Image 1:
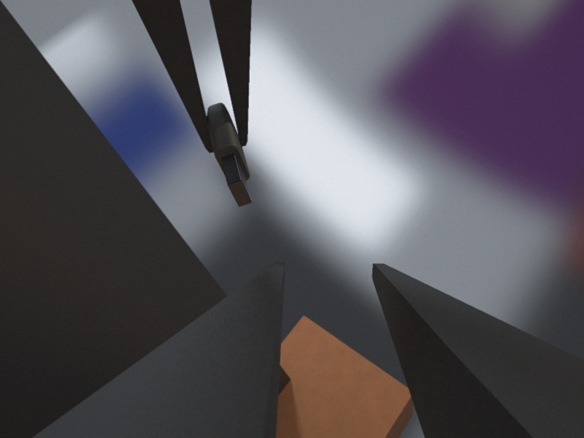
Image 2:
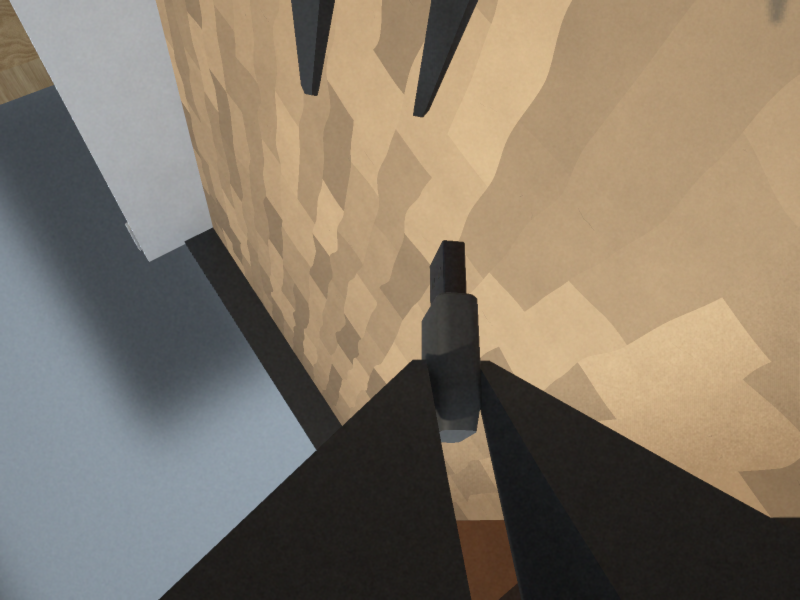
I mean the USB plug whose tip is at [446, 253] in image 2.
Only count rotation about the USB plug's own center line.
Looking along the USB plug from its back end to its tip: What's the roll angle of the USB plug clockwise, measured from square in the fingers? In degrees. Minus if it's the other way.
10
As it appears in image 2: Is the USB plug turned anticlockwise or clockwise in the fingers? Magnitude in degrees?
Clockwise, 10°
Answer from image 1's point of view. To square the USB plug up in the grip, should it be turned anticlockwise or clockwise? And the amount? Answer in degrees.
Clockwise, 10°
